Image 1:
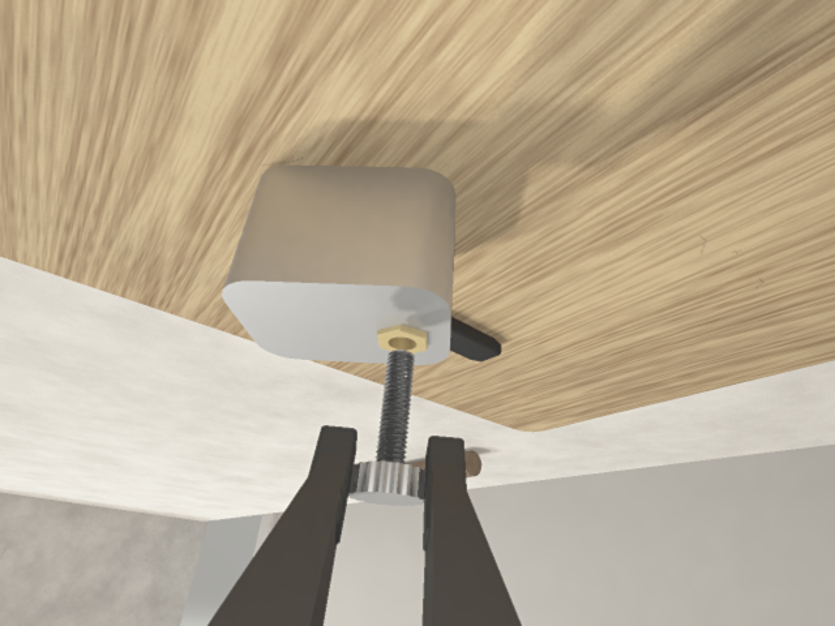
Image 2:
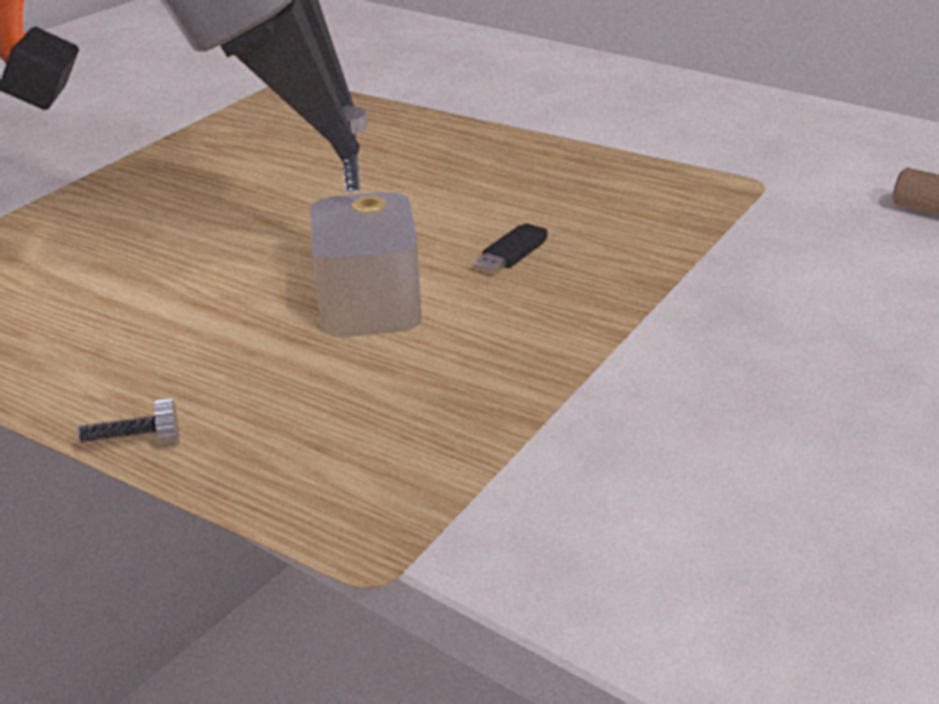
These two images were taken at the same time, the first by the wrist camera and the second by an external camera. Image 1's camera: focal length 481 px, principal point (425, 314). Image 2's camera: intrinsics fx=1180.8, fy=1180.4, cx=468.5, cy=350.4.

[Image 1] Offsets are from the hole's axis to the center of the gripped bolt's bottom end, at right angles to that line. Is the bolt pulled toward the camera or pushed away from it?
pulled

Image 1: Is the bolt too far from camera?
No
